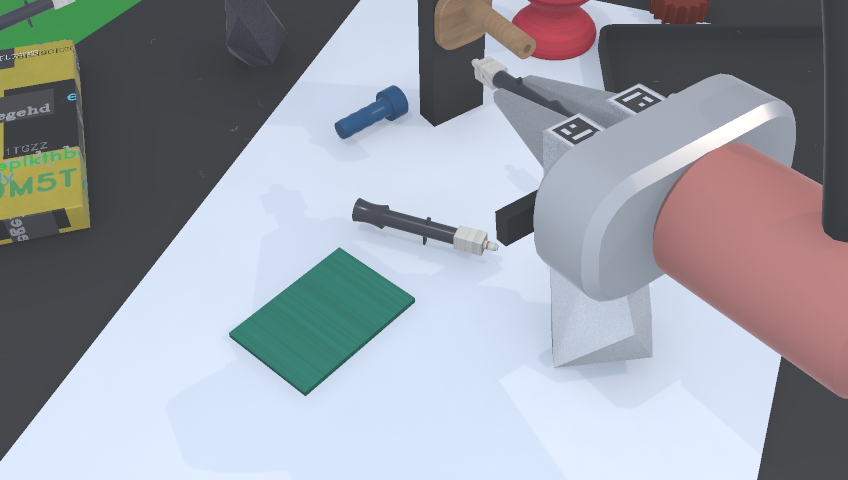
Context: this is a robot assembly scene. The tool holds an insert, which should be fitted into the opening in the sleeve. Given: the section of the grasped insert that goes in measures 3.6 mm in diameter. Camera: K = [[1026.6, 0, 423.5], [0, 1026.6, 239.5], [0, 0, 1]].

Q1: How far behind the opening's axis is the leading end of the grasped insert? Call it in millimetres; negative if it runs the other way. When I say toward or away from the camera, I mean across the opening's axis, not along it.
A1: -23.9
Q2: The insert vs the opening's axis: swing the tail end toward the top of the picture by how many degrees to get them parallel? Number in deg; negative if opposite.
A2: -4
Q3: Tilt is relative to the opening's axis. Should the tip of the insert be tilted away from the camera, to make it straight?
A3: No
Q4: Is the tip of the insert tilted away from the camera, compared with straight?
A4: Yes
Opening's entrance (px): [527, 49]
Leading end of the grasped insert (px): [473, 61]
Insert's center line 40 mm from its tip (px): [531, 100]
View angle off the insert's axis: 43 deg
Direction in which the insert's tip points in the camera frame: [-0.53, -0.50, 0.69]
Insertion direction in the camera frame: [-0.57, -0.59, 0.57]
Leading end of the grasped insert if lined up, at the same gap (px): [527, 49]
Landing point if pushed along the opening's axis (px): [473, 61]
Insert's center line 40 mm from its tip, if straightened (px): [535, 111]
